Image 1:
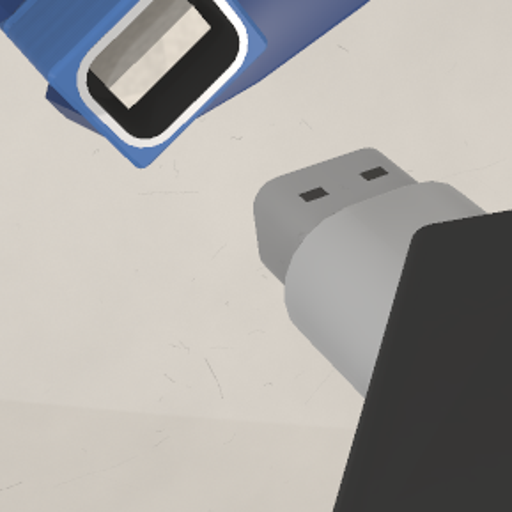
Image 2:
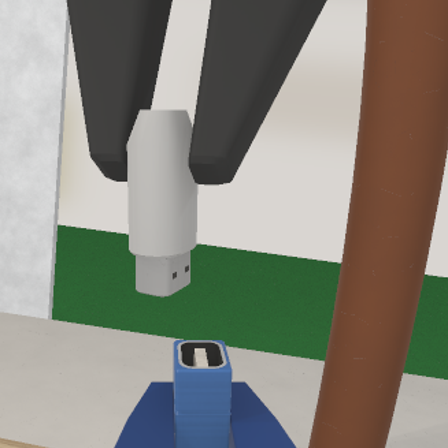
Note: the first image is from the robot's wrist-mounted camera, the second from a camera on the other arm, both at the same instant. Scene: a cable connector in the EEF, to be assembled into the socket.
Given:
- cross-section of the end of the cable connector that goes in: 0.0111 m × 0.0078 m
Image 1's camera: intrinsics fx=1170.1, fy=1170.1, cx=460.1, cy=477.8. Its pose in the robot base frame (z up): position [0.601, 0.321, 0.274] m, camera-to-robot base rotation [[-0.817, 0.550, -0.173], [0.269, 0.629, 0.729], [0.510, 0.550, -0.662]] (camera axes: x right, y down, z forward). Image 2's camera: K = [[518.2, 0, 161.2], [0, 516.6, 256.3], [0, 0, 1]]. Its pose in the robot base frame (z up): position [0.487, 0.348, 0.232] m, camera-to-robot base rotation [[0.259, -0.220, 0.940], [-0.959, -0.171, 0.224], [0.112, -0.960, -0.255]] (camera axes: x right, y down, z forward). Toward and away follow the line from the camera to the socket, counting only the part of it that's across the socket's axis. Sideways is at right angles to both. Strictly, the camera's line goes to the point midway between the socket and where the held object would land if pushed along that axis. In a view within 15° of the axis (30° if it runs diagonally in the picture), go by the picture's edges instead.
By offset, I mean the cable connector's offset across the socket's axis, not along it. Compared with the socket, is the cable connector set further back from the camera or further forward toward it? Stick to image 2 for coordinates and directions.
Further forward

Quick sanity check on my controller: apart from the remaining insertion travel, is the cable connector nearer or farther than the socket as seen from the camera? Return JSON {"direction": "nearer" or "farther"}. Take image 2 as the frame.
{"direction": "nearer"}

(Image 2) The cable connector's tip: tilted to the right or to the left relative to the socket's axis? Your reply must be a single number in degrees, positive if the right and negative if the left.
0

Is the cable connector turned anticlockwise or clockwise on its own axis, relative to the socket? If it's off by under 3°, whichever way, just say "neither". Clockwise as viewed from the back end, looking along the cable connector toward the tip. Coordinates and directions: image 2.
Clockwise

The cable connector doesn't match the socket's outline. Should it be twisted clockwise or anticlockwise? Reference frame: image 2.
anticlockwise

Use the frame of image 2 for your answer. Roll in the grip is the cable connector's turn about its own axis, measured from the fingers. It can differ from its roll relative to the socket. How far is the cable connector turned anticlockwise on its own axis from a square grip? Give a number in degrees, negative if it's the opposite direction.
-15

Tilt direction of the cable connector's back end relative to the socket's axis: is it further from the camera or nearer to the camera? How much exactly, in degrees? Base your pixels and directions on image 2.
1° nearer

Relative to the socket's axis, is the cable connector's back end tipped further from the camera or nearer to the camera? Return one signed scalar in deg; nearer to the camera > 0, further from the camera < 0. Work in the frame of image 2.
1

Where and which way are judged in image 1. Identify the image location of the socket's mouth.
(165, 62)

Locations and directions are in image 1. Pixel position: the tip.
(321, 208)

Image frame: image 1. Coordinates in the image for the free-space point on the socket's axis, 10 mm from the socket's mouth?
(223, 117)

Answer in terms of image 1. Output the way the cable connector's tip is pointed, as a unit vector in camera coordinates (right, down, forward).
[-0.57, -0.59, 0.57]

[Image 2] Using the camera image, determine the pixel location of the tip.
(163, 286)

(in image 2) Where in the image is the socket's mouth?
(201, 353)

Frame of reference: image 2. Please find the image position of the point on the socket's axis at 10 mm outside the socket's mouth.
(202, 309)

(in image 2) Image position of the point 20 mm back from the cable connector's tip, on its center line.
(163, 187)

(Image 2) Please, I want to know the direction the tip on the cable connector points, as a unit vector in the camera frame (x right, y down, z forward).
[0.00, 0.96, 0.27]

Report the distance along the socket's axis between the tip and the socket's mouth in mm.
15 mm

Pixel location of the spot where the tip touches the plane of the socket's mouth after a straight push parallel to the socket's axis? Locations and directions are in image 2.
(163, 355)

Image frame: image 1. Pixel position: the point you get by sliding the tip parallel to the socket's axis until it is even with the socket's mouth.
(230, 122)
